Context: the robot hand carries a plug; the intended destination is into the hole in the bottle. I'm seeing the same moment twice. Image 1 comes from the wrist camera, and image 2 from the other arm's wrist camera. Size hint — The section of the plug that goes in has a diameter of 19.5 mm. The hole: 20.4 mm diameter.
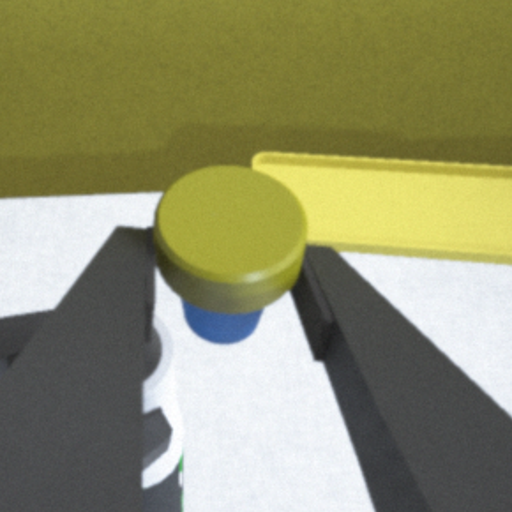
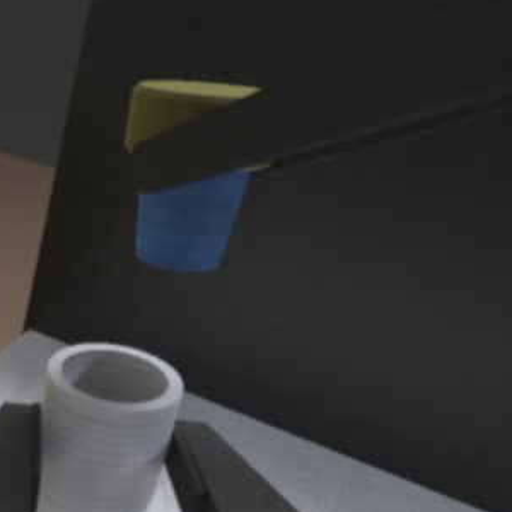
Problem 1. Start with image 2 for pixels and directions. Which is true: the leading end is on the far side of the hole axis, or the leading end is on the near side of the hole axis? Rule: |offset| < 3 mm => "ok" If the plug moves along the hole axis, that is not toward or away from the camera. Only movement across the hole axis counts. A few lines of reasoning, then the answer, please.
Image 2: leading end at [176, 257], hole at [114, 374]
Image 1: leading end at [221, 311], hole at [119, 348]
Let g be the gap along the axis, d the offset away from image 2's camera, and s the offset to the right in image 2
s ≈ 6.8 mm
In image 2 it looks 25.4 mm out along the axis: 0.88 g + 0.47 d - 0.01 s = 25.4
In image 1 it looks 22.7 mm across the axis (right is positive): 0.99 d + 0.13 s = 22.7
Solving: g = 17.2 mm, d = 22.0 mm
Answer: Far side

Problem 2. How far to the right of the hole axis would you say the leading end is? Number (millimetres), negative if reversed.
6.8

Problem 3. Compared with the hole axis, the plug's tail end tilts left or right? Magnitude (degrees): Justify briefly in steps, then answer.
Leading end at [176, 257]
30 mm back along its center line: [209, 96]
If it were straight, that would be at [214, 97]
The difference has a component of 4.6 px left
At about 5.77 px/mm, that's 4.6 / 5.77 = 0.8 mm
Its tail end leans asin(0.8 / 30) = 2° that way, so its leading end points right
Answer: Left, 2°
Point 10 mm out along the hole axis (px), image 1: [115, 327]
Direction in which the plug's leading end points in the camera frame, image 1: [0.10, 0.67, 0.74]
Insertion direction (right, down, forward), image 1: [0.10, 0.64, 0.76]
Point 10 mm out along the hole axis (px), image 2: [124, 327]
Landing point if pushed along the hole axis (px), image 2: [158, 334]
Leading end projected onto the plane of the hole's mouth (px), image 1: [218, 349]
